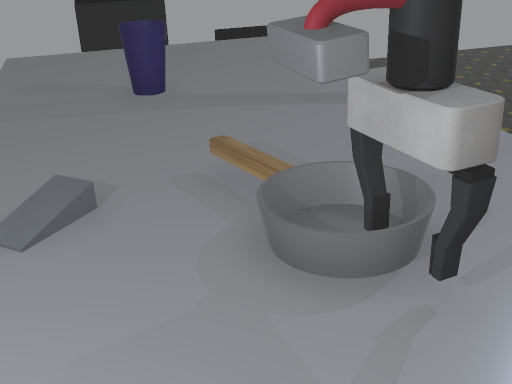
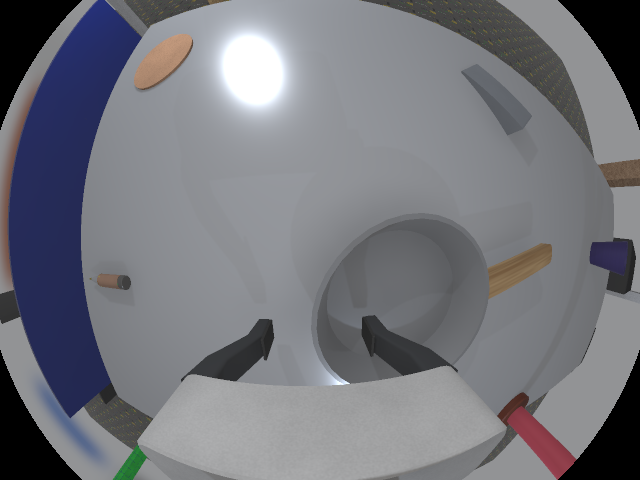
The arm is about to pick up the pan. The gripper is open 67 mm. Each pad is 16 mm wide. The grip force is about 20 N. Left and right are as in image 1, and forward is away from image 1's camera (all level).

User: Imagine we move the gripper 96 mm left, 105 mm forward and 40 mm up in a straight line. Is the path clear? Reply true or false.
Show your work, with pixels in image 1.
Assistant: Path of the gripper's tip: [407, 249] to [272, 153]
Height above the table: 19 mm to 59 mm
After 34 mm, a finger hits the pan at [409, 224].
Answer: false
